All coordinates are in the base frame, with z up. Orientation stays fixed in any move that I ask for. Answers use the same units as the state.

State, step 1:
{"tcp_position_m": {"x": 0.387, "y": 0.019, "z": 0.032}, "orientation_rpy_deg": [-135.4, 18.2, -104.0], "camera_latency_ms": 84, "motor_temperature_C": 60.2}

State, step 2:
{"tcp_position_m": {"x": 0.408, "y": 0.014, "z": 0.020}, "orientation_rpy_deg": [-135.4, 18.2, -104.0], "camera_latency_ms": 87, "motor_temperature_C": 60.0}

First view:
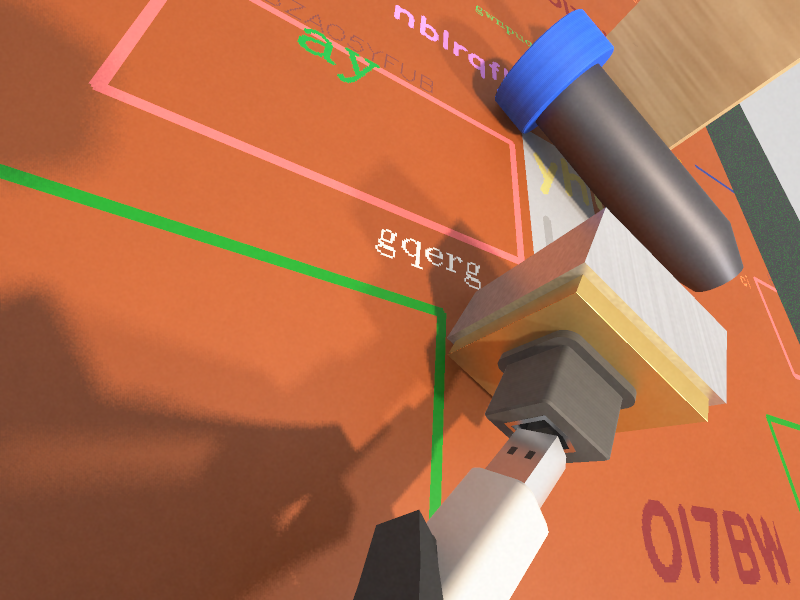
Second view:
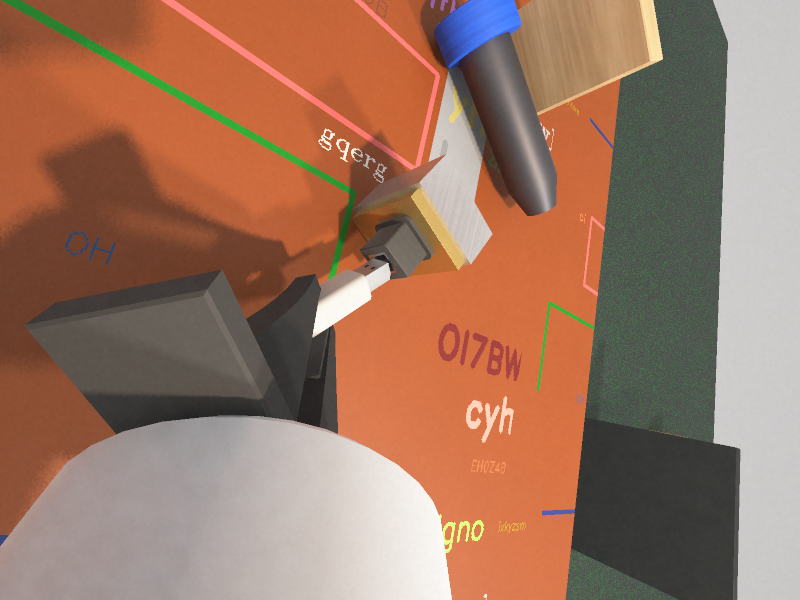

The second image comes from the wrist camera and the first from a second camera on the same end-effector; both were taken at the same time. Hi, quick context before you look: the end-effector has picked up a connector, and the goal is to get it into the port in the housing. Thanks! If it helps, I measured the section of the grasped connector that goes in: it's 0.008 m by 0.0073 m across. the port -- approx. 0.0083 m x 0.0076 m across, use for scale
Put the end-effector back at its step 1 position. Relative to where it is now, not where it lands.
{"x": -0.021, "y": 0.005, "z": 0.012}
